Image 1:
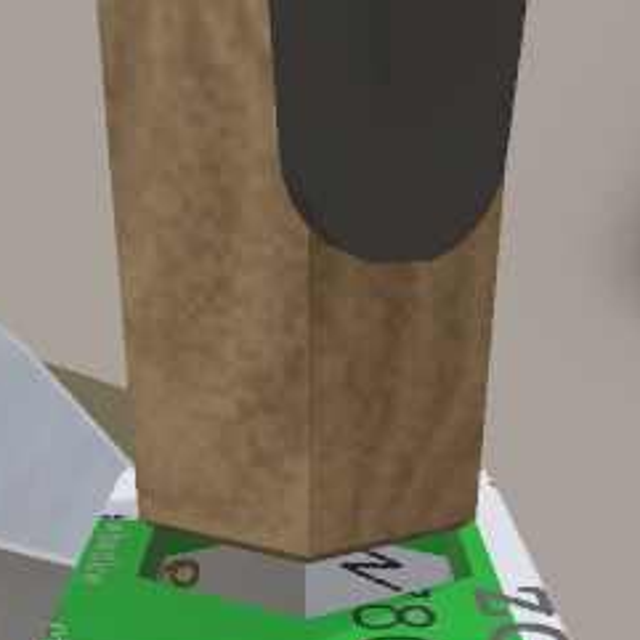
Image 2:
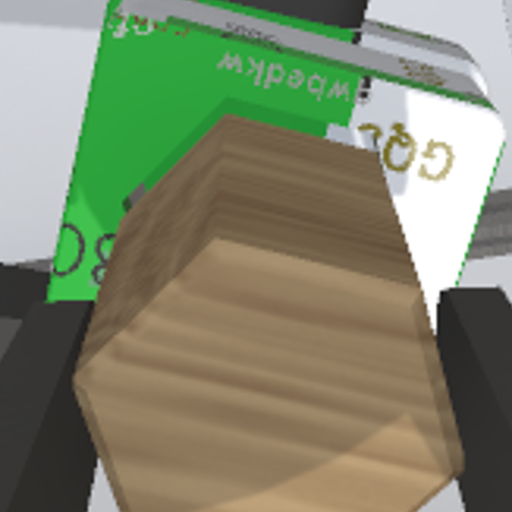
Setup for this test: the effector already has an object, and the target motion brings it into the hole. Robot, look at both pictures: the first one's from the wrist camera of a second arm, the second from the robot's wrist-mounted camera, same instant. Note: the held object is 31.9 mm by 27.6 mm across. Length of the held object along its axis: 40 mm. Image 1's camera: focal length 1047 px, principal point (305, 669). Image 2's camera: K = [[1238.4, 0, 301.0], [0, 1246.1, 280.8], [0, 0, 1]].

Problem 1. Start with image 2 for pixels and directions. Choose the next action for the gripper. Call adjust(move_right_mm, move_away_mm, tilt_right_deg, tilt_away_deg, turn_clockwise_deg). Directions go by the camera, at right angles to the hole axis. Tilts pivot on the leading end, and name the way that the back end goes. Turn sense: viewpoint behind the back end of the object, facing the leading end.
adjust(0.0, -0.2, 0, 0, 0)
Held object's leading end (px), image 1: (307, 499)
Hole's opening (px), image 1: (305, 539)
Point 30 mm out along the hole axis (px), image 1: (305, 174)
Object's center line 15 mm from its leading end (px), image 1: (307, 325)
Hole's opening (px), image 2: (267, 238)
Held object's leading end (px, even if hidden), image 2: (267, 251)
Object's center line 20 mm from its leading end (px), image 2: (270, 327)
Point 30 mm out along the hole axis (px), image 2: (271, 353)
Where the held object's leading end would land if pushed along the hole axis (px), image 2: (267, 239)
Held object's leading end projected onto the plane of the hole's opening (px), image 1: (307, 539)
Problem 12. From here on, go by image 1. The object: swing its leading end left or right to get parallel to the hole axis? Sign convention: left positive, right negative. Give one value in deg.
0.0
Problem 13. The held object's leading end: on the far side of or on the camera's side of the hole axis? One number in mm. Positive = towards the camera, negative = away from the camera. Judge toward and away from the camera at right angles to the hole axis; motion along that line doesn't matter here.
0.0
